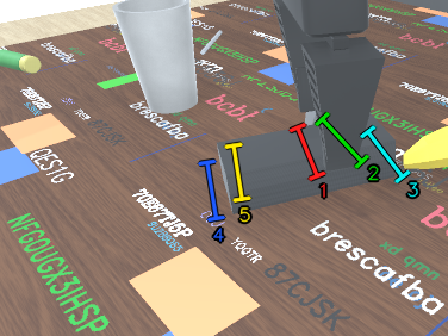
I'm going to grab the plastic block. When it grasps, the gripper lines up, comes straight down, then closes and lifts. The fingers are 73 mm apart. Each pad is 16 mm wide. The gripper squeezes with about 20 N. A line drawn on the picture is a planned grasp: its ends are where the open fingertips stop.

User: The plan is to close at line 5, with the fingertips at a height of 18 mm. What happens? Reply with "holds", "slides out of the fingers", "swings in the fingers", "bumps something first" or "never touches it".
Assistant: holds
